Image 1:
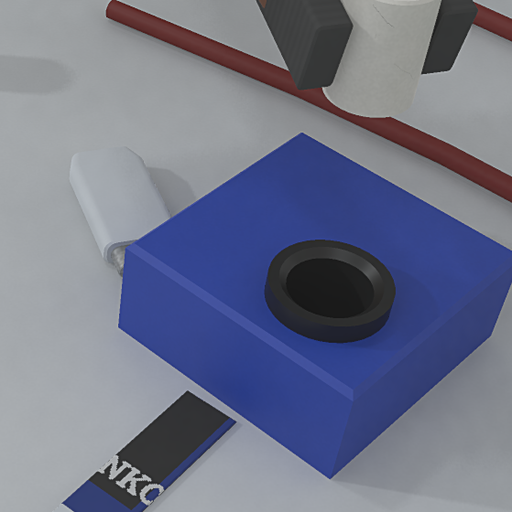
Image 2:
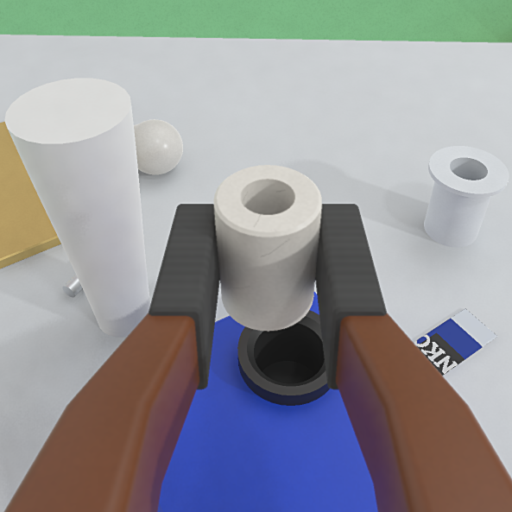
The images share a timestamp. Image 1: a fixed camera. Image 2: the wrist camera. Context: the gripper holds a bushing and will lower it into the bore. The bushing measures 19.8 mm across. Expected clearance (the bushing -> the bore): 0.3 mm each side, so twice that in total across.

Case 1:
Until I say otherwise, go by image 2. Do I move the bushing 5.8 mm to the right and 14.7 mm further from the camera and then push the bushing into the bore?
Yes. It's already straight, so go ahead.
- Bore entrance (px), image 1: [331, 281]
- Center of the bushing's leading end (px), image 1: [367, 90]
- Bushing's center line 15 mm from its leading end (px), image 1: [382, 30]
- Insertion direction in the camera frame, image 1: [-0.03, 0.69, 0.72]
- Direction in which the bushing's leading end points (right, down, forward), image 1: [-0.03, 0.69, 0.72]
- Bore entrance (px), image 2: [289, 347]
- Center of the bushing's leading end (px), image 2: [267, 292]
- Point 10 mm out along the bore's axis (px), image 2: [290, 326]
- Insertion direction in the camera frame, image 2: [0.00, 0.75, 0.66]
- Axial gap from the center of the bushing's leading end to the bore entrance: 42.1 mm
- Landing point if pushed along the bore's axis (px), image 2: [267, 394]
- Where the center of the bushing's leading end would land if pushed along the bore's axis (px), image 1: [331, 237]

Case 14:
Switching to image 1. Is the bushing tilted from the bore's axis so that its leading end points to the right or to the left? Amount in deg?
0 degrees
